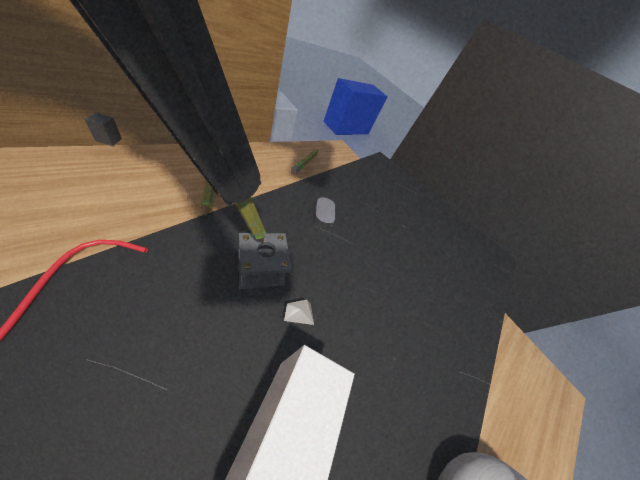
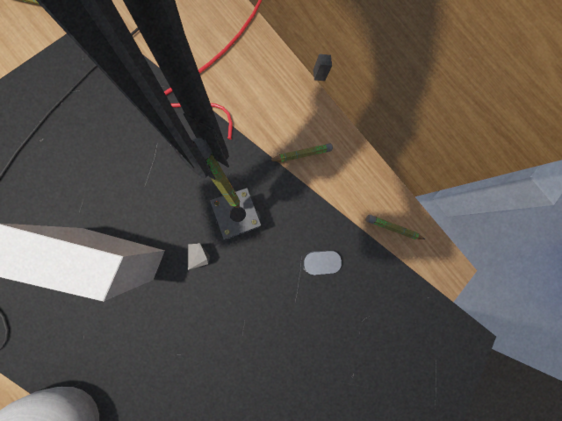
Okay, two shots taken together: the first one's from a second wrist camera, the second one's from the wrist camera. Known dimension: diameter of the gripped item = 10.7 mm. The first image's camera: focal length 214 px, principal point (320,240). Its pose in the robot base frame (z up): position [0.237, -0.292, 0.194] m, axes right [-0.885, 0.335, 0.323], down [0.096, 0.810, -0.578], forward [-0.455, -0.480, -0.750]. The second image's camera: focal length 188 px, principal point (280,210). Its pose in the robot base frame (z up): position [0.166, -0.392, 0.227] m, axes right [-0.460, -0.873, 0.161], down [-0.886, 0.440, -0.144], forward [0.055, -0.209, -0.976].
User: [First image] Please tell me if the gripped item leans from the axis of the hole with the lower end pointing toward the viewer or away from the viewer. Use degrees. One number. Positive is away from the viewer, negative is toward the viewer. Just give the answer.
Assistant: +12
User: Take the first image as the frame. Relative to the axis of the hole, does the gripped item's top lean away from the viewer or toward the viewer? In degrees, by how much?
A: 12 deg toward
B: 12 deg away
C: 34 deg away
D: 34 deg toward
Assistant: A
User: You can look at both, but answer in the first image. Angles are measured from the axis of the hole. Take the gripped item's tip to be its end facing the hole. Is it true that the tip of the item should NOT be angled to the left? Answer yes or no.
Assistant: no
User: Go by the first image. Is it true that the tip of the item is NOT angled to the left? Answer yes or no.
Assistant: yes
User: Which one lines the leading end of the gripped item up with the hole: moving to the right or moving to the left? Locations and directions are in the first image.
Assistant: Right
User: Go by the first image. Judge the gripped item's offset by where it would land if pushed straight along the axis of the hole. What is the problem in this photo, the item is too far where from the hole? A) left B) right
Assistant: A
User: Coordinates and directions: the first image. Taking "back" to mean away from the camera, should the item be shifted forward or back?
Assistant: forward
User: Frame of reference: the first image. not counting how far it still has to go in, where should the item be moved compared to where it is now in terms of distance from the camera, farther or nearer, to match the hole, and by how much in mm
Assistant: nearer, 1.8 mm
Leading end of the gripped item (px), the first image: (263,241)
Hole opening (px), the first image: (267,249)
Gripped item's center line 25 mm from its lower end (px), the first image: (255,227)
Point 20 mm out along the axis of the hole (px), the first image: (270,236)
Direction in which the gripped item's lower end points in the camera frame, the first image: [-0.02, 0.45, 0.89]
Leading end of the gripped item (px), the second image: (239,208)
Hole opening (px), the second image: (237,214)
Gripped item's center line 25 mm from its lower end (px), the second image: (231,196)
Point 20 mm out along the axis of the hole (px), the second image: (236,211)
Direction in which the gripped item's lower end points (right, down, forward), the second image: [0.07, 0.41, 0.91]
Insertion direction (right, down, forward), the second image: [-0.16, 0.14, 0.98]
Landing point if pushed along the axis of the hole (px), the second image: (239,209)
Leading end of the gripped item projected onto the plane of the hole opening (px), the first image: (261,246)
